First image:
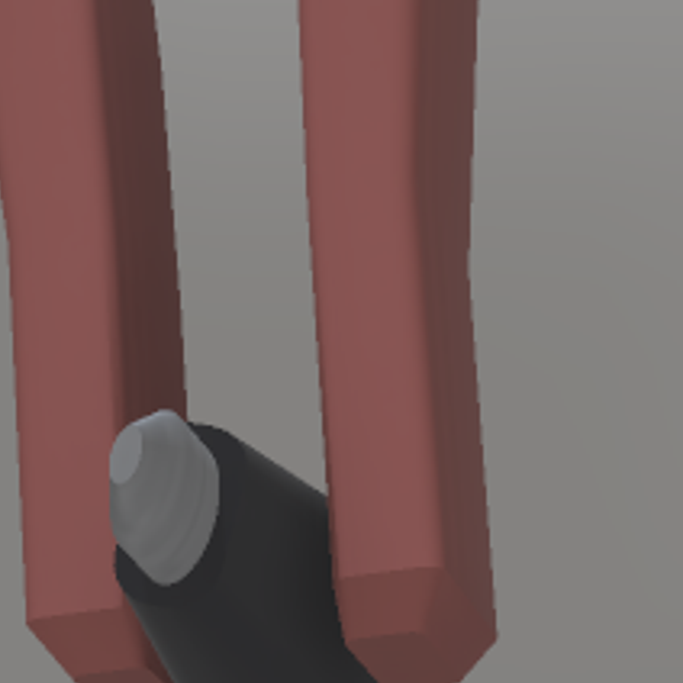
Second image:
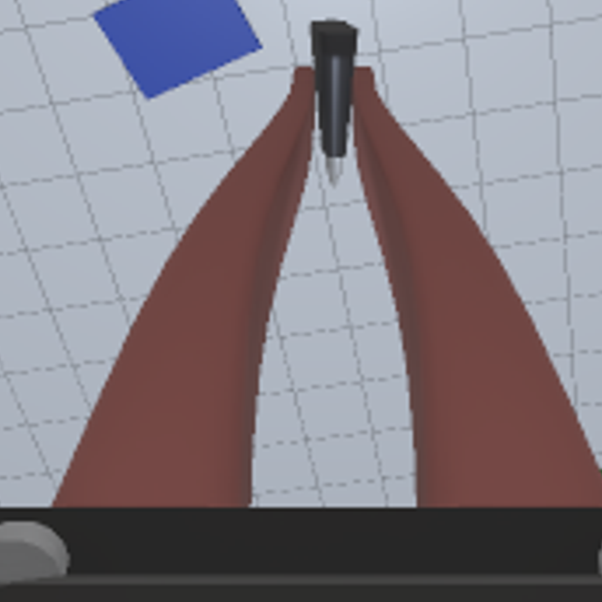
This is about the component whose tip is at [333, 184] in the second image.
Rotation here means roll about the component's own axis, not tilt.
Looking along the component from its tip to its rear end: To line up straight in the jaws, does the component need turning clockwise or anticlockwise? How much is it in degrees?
Anticlockwise, 18°
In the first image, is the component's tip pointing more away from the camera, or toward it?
Toward
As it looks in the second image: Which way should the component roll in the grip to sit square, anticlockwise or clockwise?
Clockwise
